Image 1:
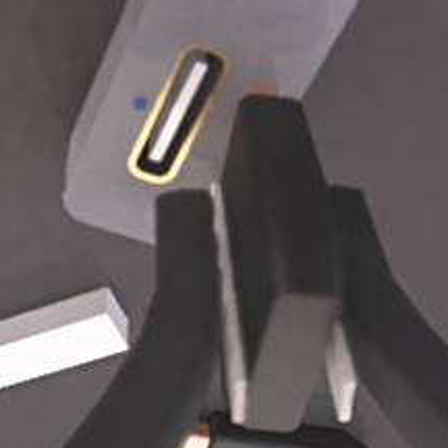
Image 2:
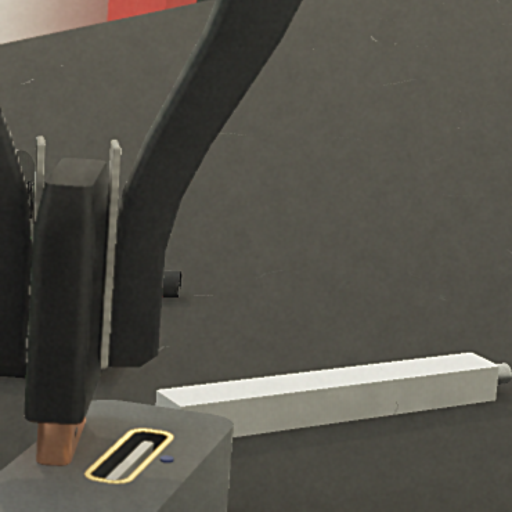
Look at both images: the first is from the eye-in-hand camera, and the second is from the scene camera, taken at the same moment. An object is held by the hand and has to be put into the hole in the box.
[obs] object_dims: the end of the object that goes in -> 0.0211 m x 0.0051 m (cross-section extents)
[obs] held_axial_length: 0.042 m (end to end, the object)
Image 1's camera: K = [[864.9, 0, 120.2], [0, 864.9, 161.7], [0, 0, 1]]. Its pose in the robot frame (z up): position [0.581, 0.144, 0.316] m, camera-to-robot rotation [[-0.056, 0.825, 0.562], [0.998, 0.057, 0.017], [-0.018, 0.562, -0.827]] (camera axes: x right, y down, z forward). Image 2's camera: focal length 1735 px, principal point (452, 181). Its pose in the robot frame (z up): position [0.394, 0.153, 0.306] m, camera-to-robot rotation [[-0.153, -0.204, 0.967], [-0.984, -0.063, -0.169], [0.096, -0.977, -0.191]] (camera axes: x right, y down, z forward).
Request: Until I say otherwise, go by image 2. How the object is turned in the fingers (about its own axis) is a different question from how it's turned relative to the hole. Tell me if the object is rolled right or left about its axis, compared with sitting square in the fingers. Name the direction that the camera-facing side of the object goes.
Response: left
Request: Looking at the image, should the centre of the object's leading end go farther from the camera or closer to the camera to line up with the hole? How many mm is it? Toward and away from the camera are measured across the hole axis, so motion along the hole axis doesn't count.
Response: closer, 4.7 mm
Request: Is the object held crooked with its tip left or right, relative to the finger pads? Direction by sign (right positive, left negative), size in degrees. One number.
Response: +0.1
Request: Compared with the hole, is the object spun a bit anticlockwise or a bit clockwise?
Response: anticlockwise
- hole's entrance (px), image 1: (177, 116)
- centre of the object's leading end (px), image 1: (246, 147)
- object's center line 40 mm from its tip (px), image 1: (285, 355)
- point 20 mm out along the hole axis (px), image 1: (183, 201)
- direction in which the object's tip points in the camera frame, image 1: [0.02, -0.56, 0.83]
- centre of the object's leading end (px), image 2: (61, 441)
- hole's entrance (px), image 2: (130, 455)
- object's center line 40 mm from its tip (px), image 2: (76, 182)
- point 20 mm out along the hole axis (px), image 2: (138, 326)
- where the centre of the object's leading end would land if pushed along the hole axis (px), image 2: (61, 442)
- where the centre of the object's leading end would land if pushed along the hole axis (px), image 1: (246, 146)
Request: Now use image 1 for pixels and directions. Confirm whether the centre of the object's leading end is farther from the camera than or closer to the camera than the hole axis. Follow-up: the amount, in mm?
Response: farther, 6.6 mm
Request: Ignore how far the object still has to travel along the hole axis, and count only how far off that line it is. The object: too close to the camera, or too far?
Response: Too far
